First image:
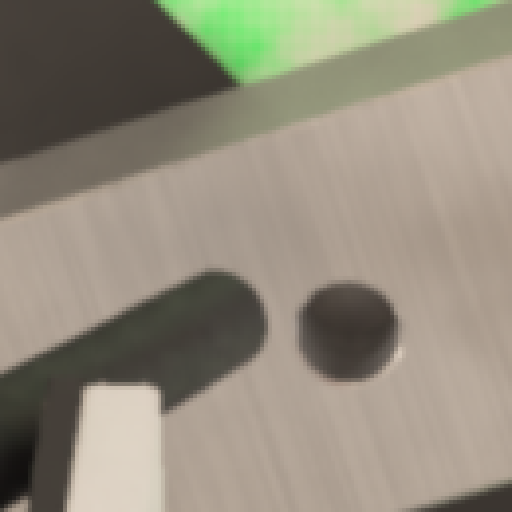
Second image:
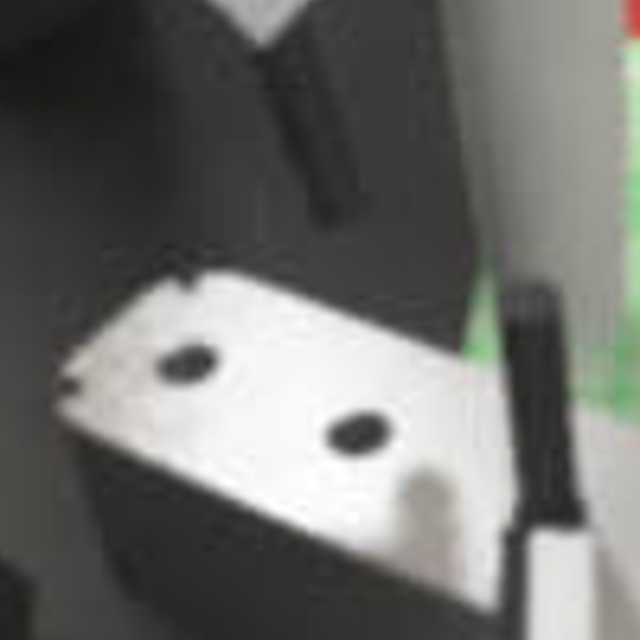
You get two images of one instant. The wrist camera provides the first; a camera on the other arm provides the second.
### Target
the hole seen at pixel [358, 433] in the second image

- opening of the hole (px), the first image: [348, 334]
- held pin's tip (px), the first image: [220, 320]
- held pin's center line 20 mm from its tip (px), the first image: [102, 385]
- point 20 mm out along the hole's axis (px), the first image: [340, 396]
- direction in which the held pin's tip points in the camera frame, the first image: [0.40, -0.17, 0.90]
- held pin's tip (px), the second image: [344, 217]
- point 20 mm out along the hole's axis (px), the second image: [338, 325]
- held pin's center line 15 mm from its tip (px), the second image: [307, 118]
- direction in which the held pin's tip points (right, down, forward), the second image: [0.30, 0.88, 0.36]
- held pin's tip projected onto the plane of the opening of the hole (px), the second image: [370, 372]
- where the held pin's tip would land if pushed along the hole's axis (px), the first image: [246, 241]
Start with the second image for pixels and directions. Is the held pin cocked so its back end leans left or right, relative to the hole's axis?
left
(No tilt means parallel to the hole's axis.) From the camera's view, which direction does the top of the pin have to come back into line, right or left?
Right
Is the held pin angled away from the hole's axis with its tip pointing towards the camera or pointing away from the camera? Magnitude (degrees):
19 deg towards
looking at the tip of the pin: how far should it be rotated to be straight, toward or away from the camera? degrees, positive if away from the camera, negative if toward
+19°
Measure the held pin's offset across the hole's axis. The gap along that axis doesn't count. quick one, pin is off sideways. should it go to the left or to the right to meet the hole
to the left
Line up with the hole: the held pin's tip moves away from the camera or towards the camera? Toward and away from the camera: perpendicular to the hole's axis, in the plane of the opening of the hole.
towards
